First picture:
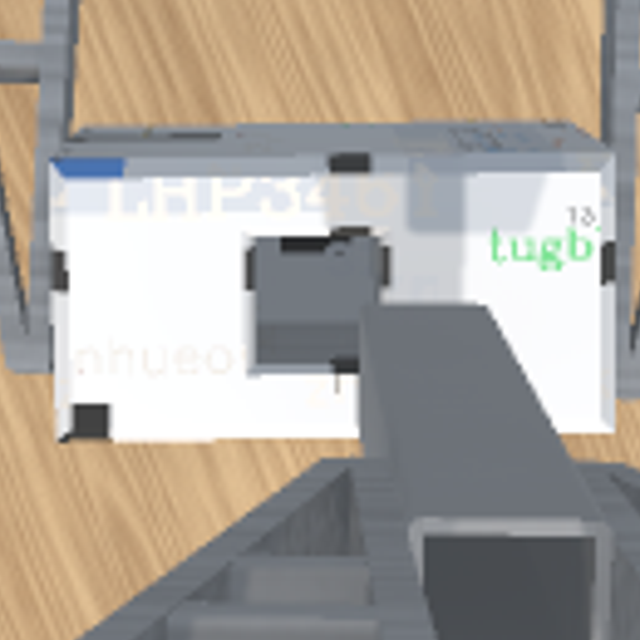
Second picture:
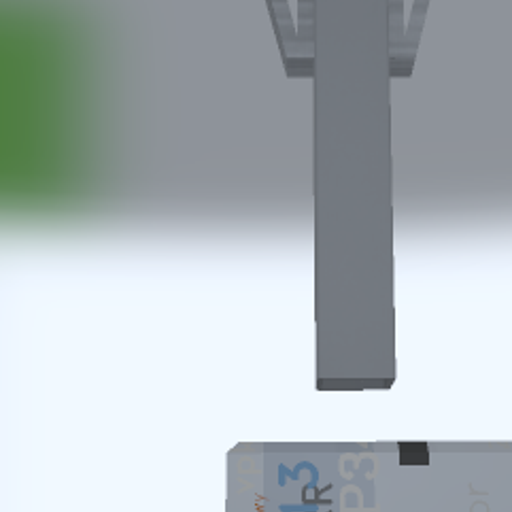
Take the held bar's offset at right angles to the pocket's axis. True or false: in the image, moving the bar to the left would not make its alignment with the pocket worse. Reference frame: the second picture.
False

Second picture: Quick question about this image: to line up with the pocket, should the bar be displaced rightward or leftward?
It should be displaced rightward.

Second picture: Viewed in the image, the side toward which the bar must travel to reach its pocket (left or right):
Right

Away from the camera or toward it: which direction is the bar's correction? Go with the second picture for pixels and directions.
Toward the camera.

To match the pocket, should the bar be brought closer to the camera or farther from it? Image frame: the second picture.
Closer
